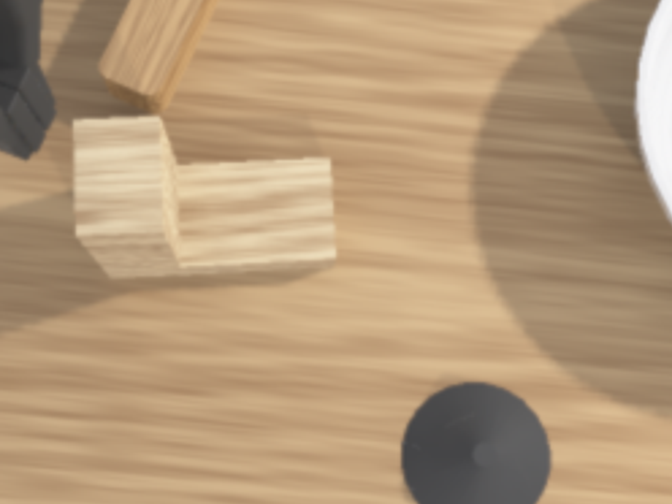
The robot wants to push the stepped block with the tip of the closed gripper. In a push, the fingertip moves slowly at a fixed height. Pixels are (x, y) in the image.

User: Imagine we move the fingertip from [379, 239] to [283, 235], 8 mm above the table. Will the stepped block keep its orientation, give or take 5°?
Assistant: Yes.
